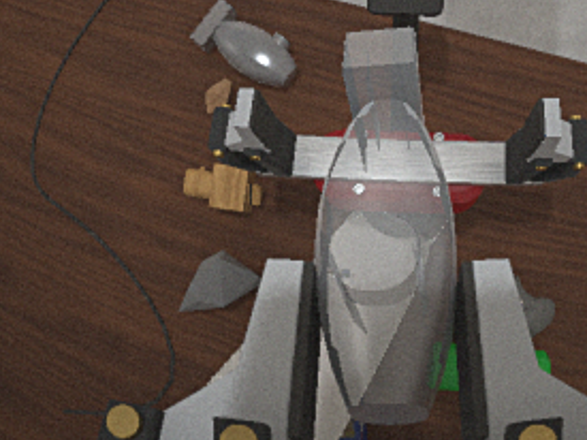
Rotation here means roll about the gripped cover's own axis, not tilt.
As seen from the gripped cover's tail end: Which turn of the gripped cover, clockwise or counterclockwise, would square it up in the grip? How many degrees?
clockwise, 6.5 degrees
